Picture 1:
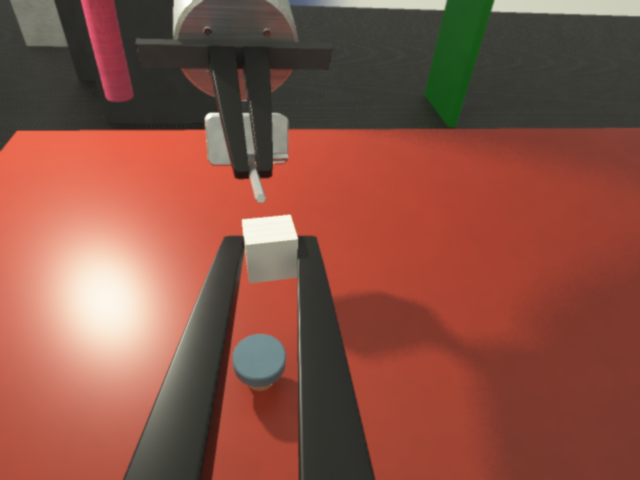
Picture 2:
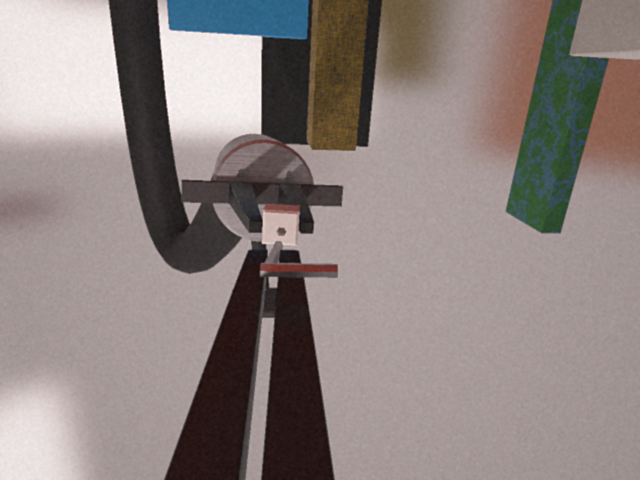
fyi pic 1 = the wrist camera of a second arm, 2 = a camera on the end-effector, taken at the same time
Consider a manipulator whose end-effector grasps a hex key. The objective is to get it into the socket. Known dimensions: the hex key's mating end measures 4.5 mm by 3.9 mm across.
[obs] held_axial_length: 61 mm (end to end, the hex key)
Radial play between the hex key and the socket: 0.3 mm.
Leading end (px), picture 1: [260, 198]
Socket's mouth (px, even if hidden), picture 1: [268, 231]
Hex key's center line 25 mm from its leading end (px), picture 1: [255, 178]
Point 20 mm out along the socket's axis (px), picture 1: [262, 203]
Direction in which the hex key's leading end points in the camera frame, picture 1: [0.20, 0.46, -0.87]
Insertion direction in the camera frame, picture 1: [0.21, 0.59, -0.78]
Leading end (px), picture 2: [278, 245]
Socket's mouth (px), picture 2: [281, 231]
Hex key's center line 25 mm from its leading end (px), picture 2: [275, 253]
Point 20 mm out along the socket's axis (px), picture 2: [279, 243]
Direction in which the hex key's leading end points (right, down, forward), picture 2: [-0.02, -0.12, 0.99]
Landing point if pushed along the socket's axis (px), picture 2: [281, 231]
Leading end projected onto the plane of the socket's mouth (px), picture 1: [268, 230]
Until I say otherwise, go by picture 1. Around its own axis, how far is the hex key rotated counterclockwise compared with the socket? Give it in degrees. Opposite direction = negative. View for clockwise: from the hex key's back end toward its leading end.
3
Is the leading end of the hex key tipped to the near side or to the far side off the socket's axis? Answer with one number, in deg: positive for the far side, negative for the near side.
-9
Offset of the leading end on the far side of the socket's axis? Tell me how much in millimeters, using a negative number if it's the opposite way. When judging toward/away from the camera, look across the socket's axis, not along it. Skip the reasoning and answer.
-0.1
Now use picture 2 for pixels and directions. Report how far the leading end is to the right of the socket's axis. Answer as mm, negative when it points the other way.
-0.1
